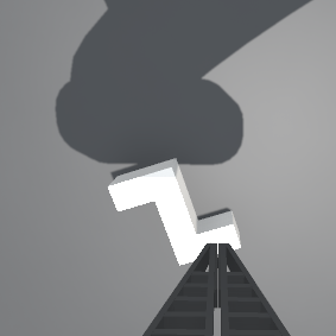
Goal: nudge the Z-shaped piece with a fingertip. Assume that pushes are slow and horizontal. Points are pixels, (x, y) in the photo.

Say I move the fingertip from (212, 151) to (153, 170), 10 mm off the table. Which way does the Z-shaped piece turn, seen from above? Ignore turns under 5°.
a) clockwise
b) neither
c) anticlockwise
c
